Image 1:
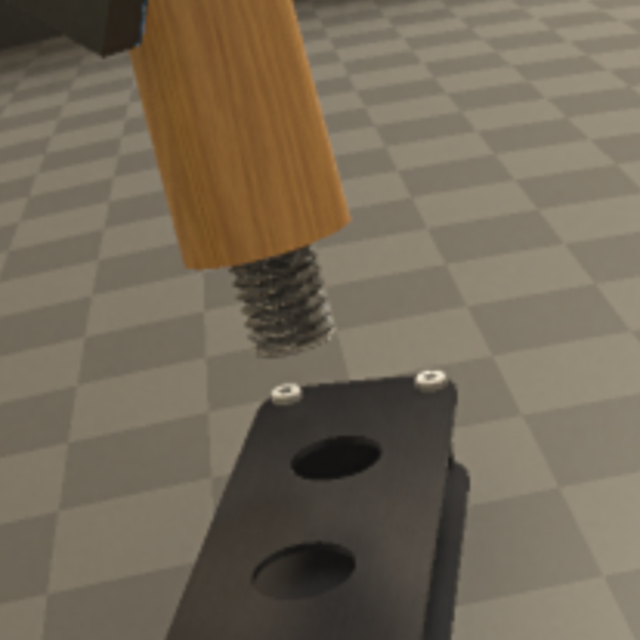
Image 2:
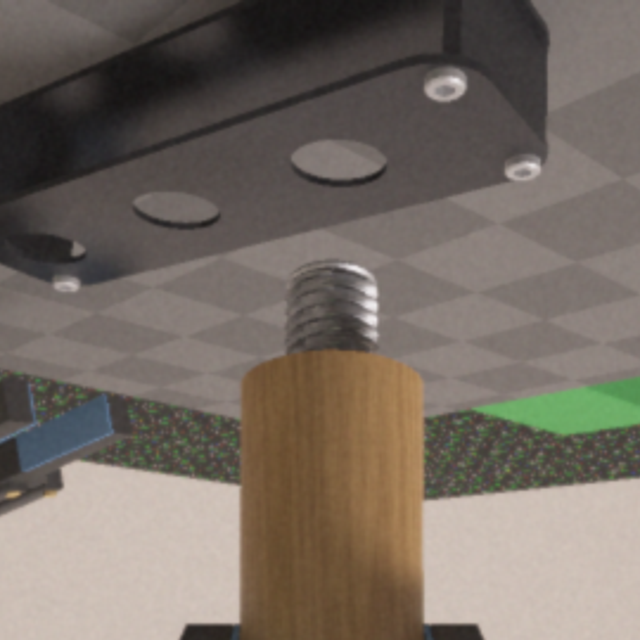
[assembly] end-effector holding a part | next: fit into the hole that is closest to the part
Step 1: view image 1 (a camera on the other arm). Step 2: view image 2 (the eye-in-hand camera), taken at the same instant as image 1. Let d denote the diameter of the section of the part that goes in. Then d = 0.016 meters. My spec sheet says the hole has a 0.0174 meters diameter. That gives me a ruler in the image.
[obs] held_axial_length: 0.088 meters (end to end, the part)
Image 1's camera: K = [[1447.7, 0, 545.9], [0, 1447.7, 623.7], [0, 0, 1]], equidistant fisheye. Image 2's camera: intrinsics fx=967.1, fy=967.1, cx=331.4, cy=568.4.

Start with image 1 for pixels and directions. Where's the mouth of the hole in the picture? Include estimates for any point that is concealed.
(336, 457)

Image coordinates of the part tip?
(294, 343)

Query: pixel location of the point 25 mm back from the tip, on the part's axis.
(258, 211)

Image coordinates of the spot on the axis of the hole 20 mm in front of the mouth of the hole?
(317, 359)

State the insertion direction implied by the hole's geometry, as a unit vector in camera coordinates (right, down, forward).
[0.10, 0.82, 0.57]

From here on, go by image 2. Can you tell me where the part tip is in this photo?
(331, 281)

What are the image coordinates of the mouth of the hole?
(338, 164)

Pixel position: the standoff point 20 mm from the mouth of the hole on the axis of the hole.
(335, 275)

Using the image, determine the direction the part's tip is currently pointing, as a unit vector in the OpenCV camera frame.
[0.00, -0.98, 0.21]

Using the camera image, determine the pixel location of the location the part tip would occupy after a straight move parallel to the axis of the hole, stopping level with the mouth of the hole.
(335, 152)

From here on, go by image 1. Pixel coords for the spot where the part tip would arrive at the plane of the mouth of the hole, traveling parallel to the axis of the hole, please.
(316, 454)

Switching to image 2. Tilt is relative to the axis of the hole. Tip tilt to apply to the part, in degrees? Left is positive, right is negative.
-2°

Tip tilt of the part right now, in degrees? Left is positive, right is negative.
+2°

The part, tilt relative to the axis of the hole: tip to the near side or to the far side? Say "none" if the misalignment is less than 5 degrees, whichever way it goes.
Far side

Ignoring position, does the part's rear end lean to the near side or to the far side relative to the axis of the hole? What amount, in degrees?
8 degrees to the near side

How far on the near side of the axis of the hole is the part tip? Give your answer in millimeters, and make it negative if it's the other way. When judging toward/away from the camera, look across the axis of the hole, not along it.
+4.4

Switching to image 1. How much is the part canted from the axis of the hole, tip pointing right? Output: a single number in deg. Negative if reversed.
+5

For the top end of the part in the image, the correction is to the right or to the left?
right
